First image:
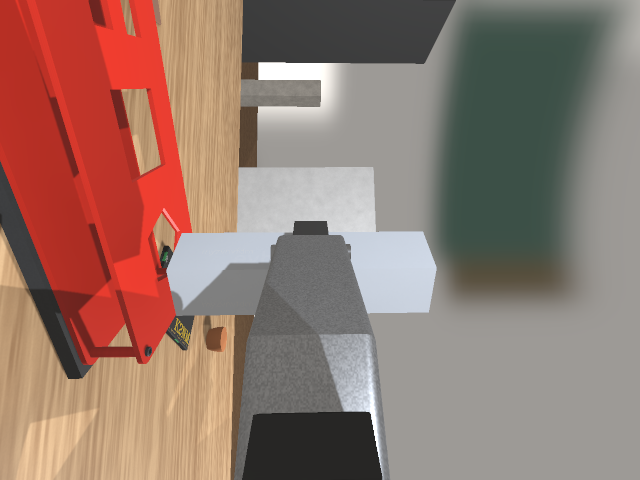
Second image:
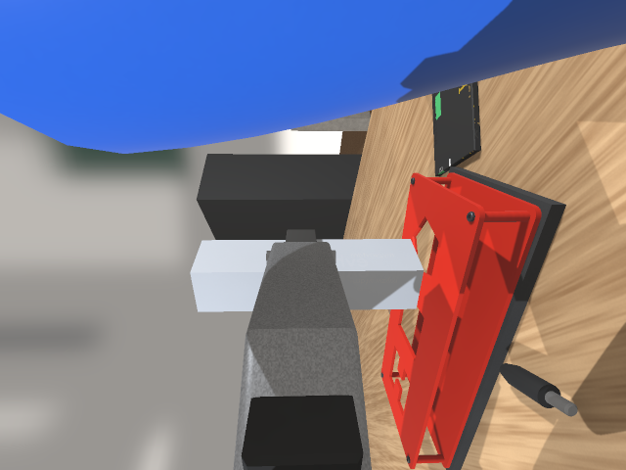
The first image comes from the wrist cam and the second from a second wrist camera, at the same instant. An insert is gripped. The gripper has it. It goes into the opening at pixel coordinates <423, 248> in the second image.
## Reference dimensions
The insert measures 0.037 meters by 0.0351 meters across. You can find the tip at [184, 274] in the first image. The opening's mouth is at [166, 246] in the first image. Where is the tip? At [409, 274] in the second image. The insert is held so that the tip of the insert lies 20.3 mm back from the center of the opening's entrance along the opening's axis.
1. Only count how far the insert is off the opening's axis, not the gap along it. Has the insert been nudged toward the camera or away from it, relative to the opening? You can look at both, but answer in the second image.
Toward it
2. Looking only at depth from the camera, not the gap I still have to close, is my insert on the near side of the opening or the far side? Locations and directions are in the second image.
It's on the near side.
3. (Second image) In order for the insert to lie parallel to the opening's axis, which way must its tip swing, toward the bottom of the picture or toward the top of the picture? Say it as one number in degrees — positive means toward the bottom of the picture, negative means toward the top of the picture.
0
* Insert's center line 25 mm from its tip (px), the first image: [238, 274]
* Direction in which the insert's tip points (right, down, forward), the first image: [-1.00, 0.01, -0.03]
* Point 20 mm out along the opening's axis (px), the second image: [393, 249]
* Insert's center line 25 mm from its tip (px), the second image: [363, 274]
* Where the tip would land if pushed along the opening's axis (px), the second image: [445, 273]
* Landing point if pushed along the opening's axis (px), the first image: [139, 275]
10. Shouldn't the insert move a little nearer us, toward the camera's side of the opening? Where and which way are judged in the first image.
No
